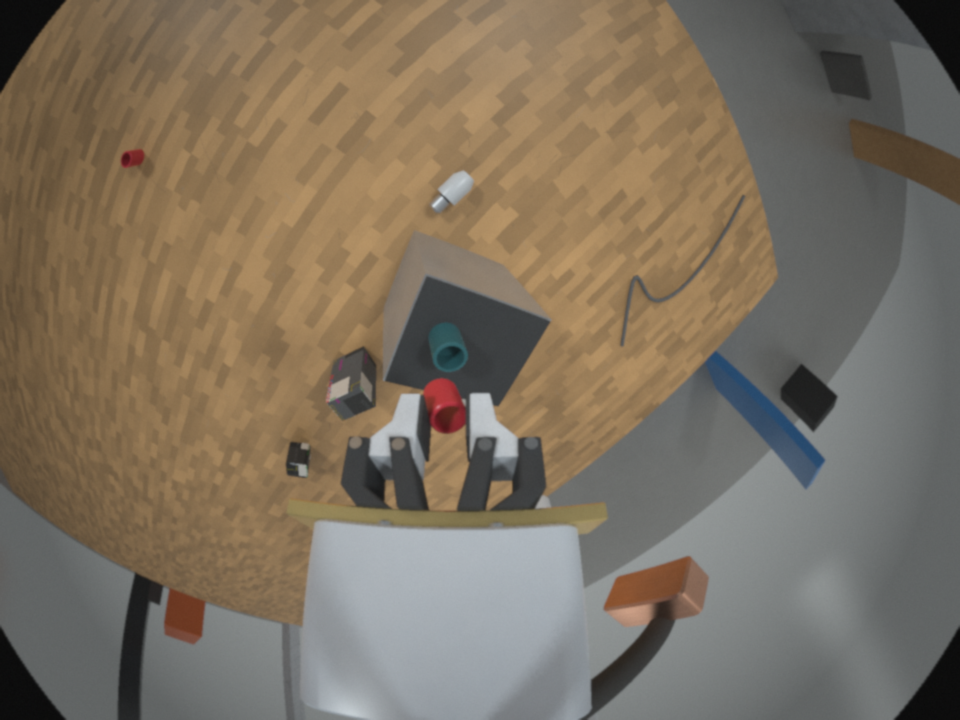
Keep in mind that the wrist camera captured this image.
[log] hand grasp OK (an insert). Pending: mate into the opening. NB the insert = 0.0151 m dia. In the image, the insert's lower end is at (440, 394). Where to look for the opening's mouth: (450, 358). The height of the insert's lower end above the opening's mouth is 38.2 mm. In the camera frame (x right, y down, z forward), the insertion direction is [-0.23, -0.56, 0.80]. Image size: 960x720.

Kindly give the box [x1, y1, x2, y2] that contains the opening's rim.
[436, 345, 464, 369]
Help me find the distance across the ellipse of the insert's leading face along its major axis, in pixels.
35
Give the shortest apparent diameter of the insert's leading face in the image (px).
29
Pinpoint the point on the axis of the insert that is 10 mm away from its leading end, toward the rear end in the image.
(444, 406)
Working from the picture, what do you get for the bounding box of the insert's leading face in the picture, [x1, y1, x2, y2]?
[423, 378, 457, 408]
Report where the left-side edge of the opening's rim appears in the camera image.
(436, 361)
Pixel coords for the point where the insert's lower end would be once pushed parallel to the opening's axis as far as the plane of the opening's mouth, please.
(430, 347)
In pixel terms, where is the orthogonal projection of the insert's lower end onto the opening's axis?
(464, 405)
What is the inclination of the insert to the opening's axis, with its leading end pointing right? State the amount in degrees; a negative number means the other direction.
-5
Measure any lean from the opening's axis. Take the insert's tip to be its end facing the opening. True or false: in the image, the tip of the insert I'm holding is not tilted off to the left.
False
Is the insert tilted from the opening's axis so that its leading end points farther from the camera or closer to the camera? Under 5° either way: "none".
Farther
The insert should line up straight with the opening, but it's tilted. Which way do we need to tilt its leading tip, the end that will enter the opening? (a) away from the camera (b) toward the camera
b
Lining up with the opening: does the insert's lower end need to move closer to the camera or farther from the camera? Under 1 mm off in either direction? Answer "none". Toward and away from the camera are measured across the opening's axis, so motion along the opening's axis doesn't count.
Farther
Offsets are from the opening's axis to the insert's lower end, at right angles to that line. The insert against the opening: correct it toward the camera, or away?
away
